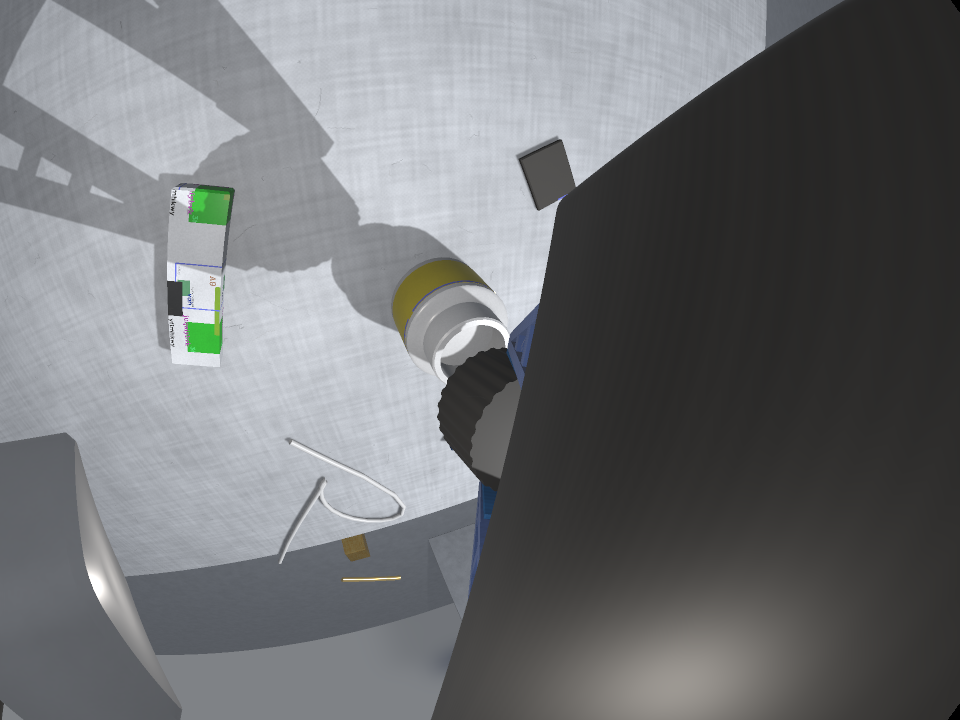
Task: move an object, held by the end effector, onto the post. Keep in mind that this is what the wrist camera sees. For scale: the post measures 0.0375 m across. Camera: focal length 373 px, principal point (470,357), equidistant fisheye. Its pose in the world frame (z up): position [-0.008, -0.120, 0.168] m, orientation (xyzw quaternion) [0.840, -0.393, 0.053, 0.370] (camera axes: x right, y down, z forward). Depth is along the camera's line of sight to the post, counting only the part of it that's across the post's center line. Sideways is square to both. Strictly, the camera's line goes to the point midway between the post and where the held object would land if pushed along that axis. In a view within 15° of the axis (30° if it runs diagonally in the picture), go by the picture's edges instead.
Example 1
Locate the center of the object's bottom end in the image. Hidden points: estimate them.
(492,404)

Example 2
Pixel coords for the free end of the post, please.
(473,355)

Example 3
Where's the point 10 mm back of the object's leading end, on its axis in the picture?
(506,415)

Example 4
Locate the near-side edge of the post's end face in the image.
(456,328)

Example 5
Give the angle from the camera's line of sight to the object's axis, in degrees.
37.9 degrees

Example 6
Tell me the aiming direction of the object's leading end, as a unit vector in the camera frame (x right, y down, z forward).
[-0.44, -0.27, 0.86]

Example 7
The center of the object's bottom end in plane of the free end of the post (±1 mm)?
No

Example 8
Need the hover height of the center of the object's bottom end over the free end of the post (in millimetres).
32 mm

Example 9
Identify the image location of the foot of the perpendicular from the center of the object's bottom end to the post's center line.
(506,403)

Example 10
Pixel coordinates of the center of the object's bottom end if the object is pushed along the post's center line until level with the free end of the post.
(461,355)

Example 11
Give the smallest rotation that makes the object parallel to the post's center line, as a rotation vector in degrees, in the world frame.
[11, -16, 0]

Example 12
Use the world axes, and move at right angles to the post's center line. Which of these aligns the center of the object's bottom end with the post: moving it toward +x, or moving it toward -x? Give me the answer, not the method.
+x

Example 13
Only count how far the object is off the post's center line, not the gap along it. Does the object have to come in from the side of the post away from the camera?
No

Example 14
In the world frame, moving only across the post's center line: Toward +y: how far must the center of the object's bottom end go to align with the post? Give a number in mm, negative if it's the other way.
-5

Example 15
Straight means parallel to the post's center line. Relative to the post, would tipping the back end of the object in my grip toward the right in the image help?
No

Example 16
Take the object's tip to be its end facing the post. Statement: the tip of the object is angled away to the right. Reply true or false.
false

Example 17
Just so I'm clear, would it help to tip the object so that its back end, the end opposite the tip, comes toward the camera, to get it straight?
No

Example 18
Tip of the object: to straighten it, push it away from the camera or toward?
Toward

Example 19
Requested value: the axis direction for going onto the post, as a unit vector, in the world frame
[0.00, 0.00, -1.00]

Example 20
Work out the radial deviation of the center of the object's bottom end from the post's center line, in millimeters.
6 mm
